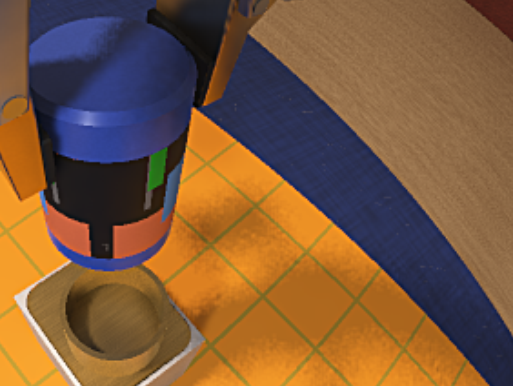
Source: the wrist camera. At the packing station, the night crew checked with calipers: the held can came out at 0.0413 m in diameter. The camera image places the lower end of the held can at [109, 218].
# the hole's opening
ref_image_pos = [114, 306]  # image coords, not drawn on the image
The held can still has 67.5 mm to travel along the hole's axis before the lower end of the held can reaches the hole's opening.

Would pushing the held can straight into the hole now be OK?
No. Tilt the held can's top 3 deg towards the camera, pivoting on its leading end. Move the held can 0.14 cm right and 0.53 cm towards the camera. Then push it straight in.
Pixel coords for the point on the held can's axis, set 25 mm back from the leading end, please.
[108, 168]
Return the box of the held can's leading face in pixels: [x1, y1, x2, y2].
[52, 175, 165, 268]
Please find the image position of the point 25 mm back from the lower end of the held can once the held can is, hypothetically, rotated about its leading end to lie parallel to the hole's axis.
[107, 172]
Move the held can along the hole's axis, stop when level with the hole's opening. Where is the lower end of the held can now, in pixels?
[111, 296]
